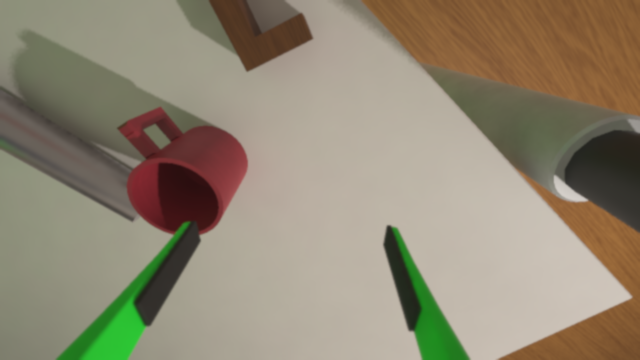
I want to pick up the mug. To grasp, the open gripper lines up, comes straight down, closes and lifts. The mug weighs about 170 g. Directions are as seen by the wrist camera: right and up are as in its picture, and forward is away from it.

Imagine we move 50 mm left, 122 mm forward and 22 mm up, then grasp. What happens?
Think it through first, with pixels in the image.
Open fingertips: (207, 177) and (291, 179)
Their height above the table: 44 mm
Way in: clear.
The fingers overlap it by 32 mm from their tips.
Width at the pads: 4 mm
Once gripped, the pads press on it head-on.
Weight: about 170 g
Center of mass: (195, 169), 37 mm horizontally from the middle of where it's gripped
The pads can hold that.
Answer: It's held firmly, and lifts cleanly.

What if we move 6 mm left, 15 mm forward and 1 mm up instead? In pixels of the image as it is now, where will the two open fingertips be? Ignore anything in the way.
(201, 221) and (362, 225)

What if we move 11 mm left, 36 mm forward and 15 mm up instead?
(211, 189) and (347, 192)

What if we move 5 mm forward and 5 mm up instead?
(205, 215) and (381, 219)

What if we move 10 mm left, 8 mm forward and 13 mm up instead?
(184, 197) and (356, 201)

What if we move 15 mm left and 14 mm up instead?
(160, 196) and (345, 200)

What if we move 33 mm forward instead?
(228, 218) and (368, 221)

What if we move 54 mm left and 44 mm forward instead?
(140, 215) and (269, 218)

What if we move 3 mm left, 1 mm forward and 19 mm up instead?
(192, 182) and (376, 187)
